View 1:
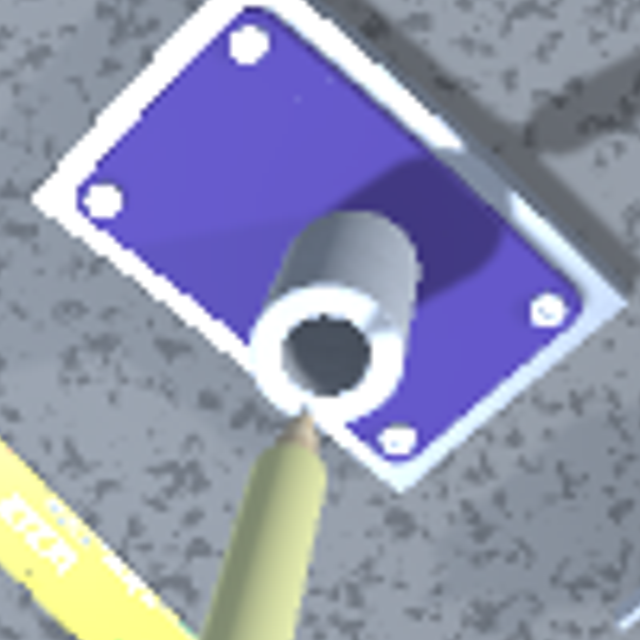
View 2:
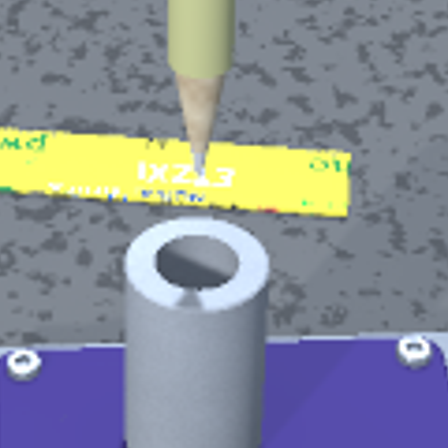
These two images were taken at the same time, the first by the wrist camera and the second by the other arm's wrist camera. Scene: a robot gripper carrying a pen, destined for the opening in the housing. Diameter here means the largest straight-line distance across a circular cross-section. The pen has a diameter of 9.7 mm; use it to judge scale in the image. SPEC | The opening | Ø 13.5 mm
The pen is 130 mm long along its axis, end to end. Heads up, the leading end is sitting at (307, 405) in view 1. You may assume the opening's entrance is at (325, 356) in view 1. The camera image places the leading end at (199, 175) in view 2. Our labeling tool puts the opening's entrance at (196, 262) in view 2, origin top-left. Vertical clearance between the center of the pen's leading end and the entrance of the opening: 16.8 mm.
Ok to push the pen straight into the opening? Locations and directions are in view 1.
Yes. It's lined up and straight, so guide it straight in.
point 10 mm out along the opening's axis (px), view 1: (318, 382)
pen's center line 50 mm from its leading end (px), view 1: (257, 596)
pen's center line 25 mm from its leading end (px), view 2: (201, 41)
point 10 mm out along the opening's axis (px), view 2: (198, 213)
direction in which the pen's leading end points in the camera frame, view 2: [0.07, 0.80, 0.59]
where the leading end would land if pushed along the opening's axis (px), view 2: (197, 258)
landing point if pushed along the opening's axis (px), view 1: (321, 359)

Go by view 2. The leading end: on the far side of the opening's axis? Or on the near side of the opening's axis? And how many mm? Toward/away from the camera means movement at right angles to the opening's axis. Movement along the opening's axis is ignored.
far side, 0.9 mm
